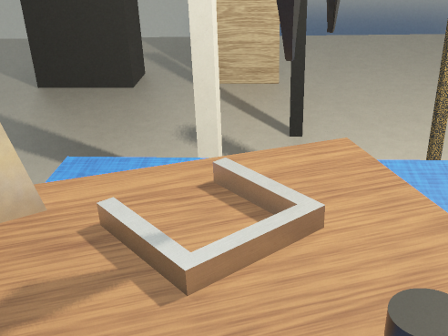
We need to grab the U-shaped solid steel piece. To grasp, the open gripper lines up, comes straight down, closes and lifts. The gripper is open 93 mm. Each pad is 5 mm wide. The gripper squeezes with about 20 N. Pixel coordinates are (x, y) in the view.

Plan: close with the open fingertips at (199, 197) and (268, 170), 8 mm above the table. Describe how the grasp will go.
It swings in the fingers, since they grip too far from its center of mass.
